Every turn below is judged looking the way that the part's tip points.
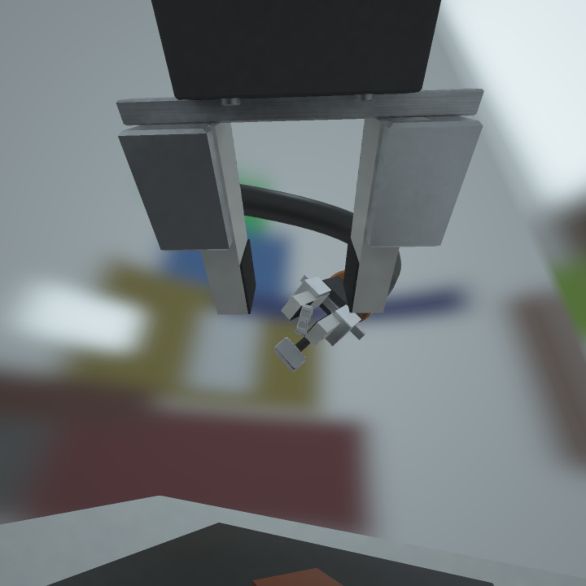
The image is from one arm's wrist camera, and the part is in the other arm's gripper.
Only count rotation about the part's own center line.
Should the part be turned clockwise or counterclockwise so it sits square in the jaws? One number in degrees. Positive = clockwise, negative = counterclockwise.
-31.5
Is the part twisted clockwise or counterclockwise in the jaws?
clockwise
